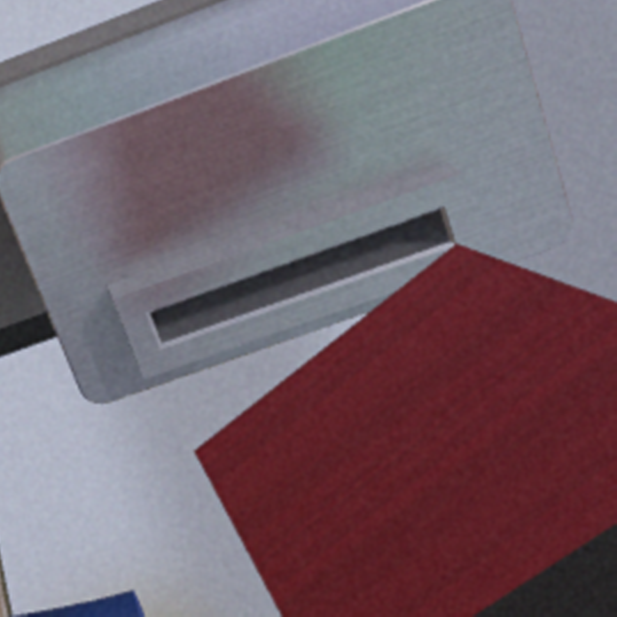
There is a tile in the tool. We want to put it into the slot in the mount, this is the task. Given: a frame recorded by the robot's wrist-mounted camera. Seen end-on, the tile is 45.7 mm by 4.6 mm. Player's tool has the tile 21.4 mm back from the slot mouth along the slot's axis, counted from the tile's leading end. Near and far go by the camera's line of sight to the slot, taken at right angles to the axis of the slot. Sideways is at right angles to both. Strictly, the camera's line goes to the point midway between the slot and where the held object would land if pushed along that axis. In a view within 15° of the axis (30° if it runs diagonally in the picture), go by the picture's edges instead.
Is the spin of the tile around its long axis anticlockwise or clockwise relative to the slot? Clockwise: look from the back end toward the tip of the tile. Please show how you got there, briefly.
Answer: Across its tip, its midline runs from (203, 463) to (467, 256)
Matched to the slot, that would run from (176, 417) to (496, 303)
So it's rolled about 18° anticlockwise
=> Anticlockwise
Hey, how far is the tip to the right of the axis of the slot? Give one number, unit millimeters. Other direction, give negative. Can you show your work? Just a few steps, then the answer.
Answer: Tip at (334, 360), slot at (299, 279)
Gap along the axis ≈ 21.4 mm
Pushed straight in, it lands at (281, 290)
Its miss has a component of 20.9 px to the left
Scale that way ≈ 6.5 px/mm
Offset = 20.9 / 6.5 = 3.2 mm
=> -3.2
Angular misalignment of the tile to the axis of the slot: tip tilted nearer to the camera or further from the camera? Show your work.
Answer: If it were straight, the tile would be seen about 36° from end-on
It's seen about 22° from end-on
Its back end leans 36 - 22 = 14° nearer to the camera, so its tip points further from the camera
=> Further
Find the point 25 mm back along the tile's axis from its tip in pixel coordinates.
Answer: (403, 418)
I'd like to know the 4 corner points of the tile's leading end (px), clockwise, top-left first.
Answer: (193, 450), (455, 242), (478, 269), (214, 476)
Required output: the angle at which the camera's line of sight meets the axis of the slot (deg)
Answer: 32
